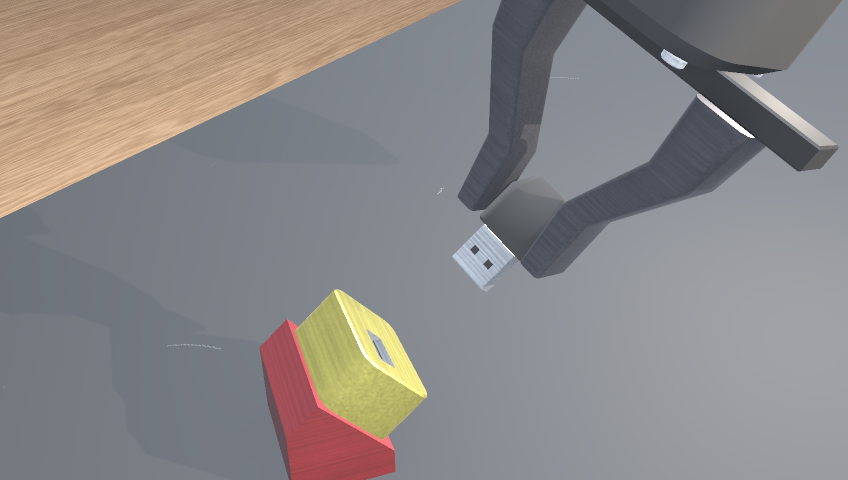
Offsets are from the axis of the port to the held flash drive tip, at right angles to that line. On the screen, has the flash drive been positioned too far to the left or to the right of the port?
It has been positioned too far to the right.
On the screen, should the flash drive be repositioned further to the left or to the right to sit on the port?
It should be repositioned further to the left.
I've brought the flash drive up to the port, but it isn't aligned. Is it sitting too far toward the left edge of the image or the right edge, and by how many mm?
The right edge, 2.7 mm
